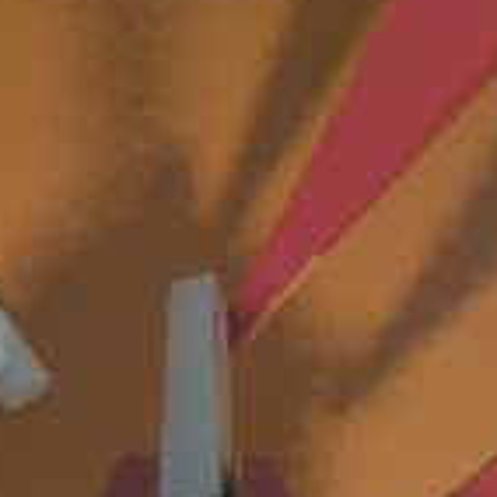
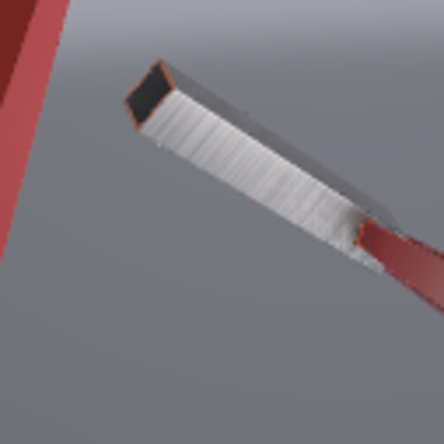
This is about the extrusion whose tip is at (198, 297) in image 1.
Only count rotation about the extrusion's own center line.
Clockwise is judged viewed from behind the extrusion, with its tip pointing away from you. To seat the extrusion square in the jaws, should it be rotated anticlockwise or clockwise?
Clockwise
